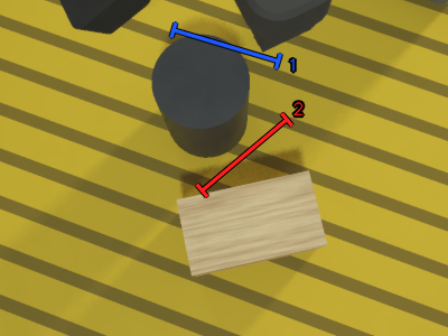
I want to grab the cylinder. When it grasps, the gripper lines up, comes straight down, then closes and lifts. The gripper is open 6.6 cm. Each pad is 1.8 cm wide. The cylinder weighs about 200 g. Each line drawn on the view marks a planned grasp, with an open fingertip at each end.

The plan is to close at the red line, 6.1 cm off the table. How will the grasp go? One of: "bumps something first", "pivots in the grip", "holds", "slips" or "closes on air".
closes on air
